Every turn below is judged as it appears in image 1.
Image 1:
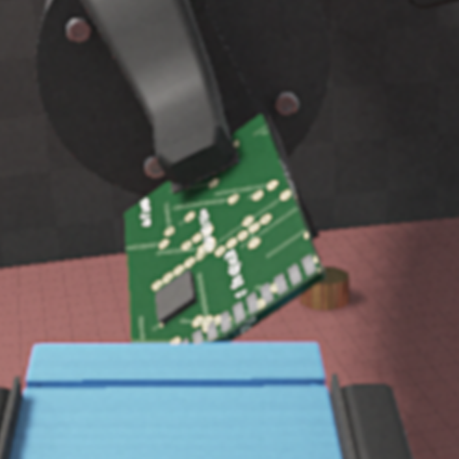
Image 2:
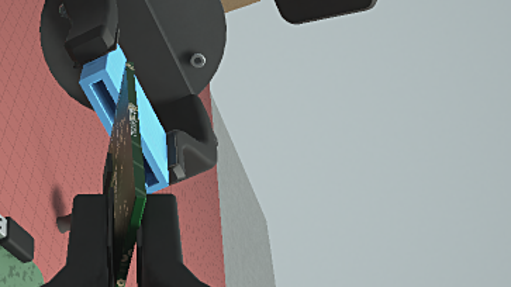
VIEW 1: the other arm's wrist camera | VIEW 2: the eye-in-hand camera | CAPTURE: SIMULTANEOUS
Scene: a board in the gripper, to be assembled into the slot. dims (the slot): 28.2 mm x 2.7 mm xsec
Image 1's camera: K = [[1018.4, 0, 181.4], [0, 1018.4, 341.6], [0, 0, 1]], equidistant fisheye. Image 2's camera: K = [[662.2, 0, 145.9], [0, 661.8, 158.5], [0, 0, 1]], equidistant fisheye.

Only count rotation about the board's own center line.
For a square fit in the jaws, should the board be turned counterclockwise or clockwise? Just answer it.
Clockwise
